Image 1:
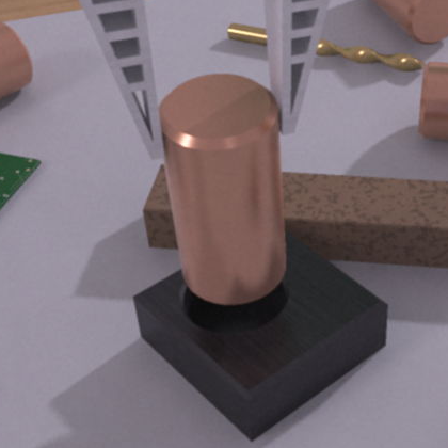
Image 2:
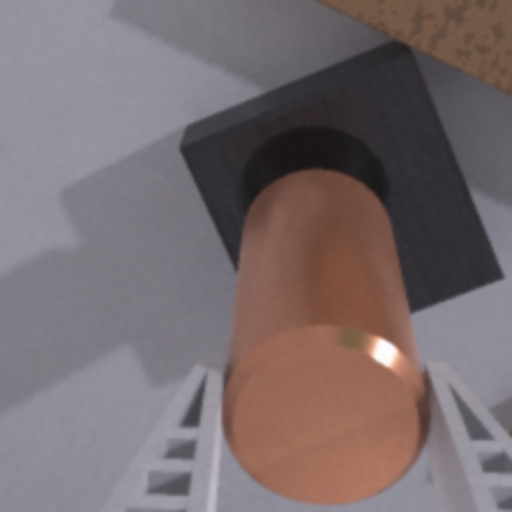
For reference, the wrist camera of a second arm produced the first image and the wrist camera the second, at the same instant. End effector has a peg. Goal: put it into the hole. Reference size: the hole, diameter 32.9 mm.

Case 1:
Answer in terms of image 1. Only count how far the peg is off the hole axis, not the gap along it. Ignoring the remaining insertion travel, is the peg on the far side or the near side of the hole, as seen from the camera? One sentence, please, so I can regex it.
It is on the near side.

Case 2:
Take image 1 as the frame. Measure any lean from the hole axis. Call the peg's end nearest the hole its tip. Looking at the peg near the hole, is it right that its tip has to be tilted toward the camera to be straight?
Yes

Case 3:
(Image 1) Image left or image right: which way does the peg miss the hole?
Image right
